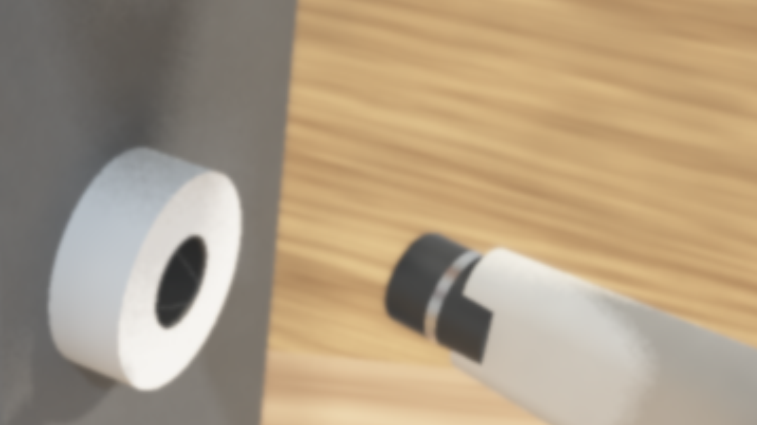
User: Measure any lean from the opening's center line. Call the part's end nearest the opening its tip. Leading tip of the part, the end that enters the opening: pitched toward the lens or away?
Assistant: Away
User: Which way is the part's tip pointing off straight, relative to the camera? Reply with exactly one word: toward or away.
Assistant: away
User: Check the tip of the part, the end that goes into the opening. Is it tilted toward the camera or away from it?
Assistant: Away from it
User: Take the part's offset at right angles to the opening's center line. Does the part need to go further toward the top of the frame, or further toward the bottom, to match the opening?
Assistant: Further toward the bottom
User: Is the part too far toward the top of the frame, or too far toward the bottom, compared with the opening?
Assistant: Too far toward the top
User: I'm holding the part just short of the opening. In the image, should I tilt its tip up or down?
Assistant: Down
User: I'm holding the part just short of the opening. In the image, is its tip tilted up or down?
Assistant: Up
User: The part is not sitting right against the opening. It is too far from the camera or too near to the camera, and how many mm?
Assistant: Too near to the camera, by 8.3 mm.
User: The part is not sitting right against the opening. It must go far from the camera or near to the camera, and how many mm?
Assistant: Far from the camera, by 8.3 mm.
